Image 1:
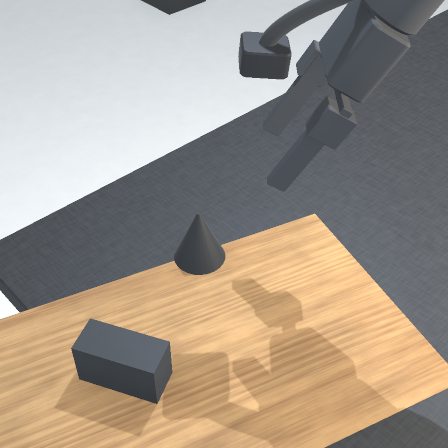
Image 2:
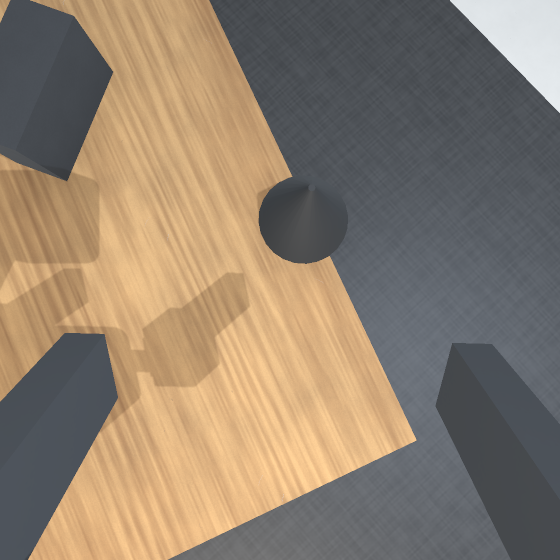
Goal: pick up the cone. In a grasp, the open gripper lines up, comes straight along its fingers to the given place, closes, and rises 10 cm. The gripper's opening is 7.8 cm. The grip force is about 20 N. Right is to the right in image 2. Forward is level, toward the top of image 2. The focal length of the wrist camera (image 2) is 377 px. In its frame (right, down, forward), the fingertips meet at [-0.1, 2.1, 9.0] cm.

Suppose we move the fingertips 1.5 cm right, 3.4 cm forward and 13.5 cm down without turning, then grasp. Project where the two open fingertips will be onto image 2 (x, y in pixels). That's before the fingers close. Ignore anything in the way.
[239, 273] and [368, 276]

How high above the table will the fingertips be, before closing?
1.6 cm

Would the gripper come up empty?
Yes
